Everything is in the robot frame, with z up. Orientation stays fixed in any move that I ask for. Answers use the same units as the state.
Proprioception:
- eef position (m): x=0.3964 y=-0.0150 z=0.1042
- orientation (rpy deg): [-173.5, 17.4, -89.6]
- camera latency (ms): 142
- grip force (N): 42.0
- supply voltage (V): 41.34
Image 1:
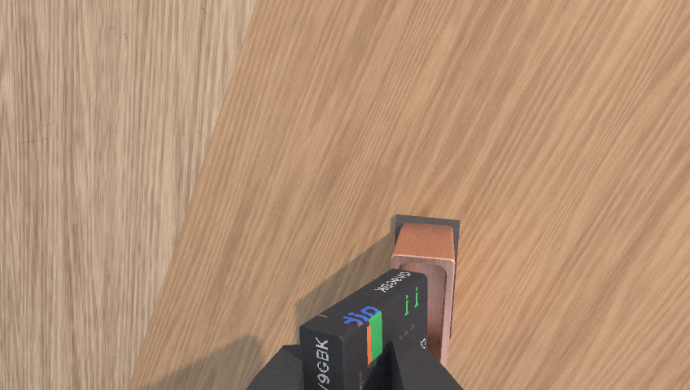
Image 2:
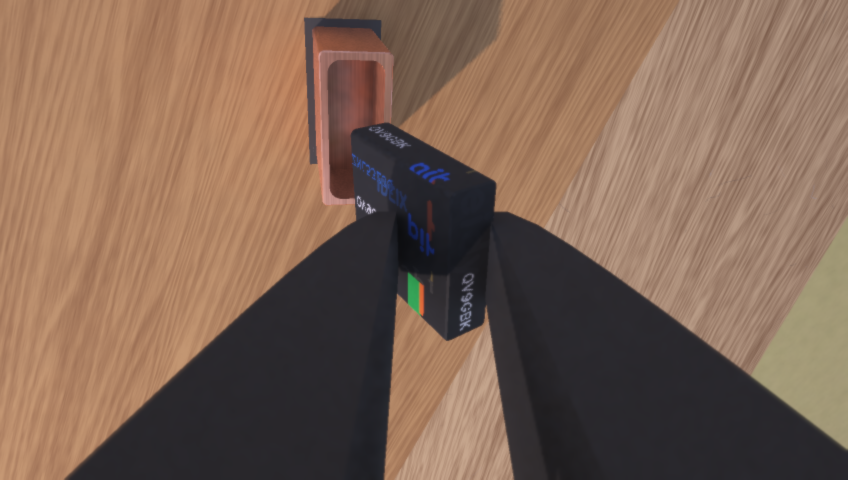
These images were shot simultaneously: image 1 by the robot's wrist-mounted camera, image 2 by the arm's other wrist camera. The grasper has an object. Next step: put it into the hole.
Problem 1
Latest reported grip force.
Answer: 42.0 N
